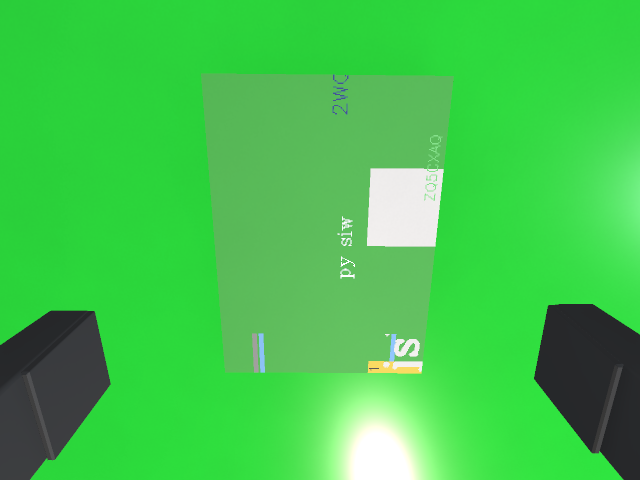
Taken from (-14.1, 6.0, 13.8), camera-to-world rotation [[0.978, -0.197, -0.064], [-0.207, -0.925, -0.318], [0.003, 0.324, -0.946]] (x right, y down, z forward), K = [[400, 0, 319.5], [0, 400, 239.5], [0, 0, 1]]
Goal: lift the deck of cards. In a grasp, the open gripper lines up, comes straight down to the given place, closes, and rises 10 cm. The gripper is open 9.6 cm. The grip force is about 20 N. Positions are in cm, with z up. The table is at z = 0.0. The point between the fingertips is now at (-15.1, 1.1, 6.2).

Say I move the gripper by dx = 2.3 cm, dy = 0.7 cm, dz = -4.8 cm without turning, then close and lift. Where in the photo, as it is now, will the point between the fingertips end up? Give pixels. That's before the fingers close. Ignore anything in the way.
(386, 228)

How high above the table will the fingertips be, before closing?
1.4 cm

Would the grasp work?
No.
